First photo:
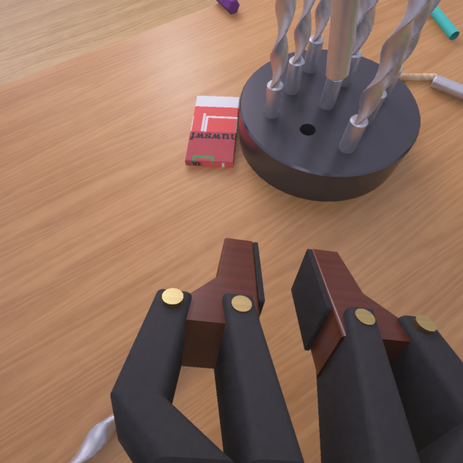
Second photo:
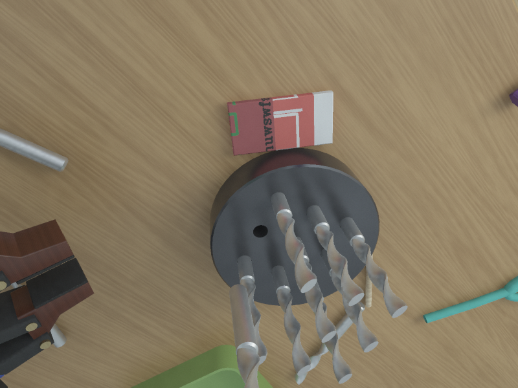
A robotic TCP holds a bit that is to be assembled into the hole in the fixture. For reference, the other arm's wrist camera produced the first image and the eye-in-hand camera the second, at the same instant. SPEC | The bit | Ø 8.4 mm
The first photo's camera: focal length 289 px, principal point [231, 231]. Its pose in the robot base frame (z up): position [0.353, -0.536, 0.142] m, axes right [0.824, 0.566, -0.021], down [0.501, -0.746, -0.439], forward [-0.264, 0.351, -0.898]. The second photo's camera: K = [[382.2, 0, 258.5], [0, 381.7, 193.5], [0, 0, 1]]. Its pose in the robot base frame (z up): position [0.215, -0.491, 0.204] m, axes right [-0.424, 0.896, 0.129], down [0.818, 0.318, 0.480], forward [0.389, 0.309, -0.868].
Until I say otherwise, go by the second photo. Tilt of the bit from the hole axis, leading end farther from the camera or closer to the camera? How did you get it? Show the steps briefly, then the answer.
If it were straight, the bit would be seen about 43° from end-on
It's seen about 33° from end-on
Its tail end leans 43 - 33 = 10° closer to the camera, so its leading end points farther from the camera
Final answer: Farther

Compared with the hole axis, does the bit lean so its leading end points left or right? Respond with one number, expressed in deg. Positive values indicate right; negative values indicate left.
-2

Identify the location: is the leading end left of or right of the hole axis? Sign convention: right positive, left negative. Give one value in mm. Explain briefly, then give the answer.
Leading end at [237, 291], hole at [260, 231]
Gap along the axis ≈ 44.0 mm
Pushed straight in, it lands at [231, 237]
Its miss has a component of 29.4 px left
Scale that way ≈ 1.75 px/mm
Offset = 29.4 / 1.75 = 16.8 mm
Final answer: -16.8
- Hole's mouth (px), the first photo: [307, 129]
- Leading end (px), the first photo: [337, 75]
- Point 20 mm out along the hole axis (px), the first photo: [316, 98]
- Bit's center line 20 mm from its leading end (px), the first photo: [344, 17]
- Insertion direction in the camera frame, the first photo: [0.02, 0.44, 0.90]
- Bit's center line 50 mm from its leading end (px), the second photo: [250, 369]
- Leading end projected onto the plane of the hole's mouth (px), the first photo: [310, 153]

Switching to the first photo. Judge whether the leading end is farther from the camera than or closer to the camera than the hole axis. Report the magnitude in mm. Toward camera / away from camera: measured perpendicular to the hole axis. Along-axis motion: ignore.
Closer, 15.9 mm

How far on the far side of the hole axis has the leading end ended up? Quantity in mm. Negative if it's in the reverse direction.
-15.9

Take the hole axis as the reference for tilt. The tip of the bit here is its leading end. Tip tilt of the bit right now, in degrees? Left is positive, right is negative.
-11°

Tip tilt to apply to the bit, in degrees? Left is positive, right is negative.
+11°
